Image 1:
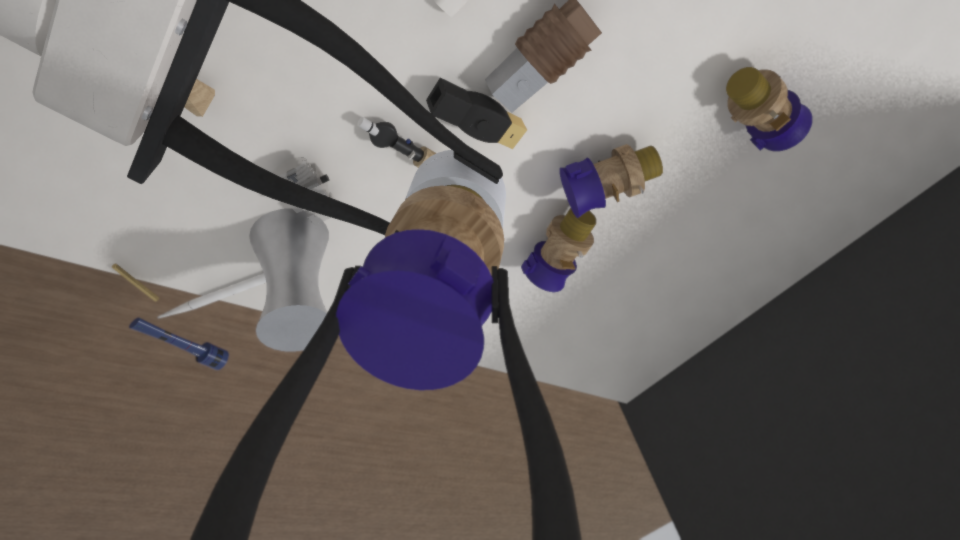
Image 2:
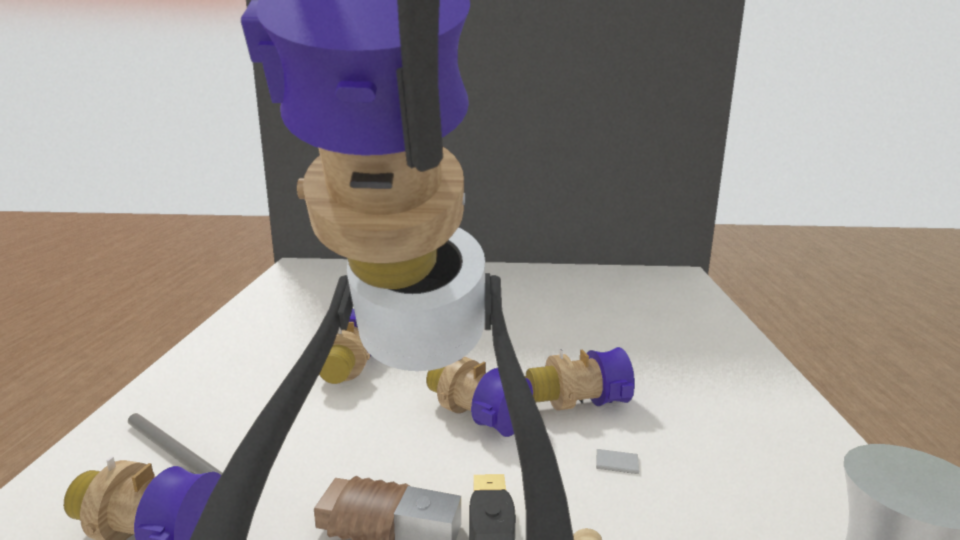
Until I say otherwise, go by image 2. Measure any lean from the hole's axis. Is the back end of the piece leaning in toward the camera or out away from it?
toward
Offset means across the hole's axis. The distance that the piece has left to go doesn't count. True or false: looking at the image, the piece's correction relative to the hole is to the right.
True
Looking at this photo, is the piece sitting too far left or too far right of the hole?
It's sitting too far left.
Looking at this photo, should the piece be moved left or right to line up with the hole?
It should be moved right.
